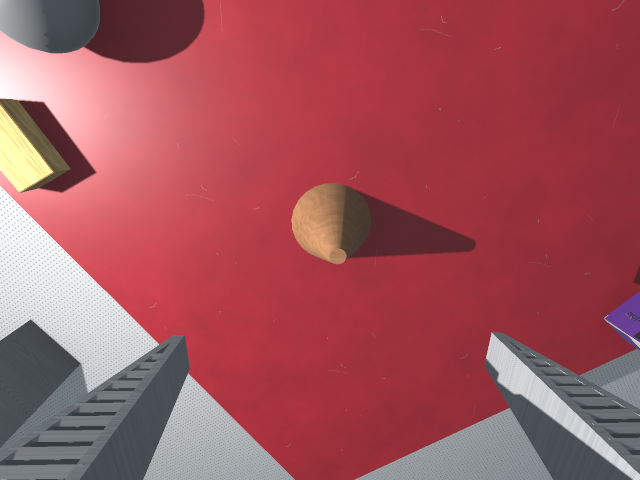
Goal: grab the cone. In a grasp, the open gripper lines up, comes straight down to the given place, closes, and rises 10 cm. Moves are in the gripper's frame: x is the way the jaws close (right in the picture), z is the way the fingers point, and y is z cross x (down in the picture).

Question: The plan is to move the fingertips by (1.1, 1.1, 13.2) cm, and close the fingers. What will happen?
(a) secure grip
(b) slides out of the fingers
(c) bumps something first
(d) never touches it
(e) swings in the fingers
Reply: a
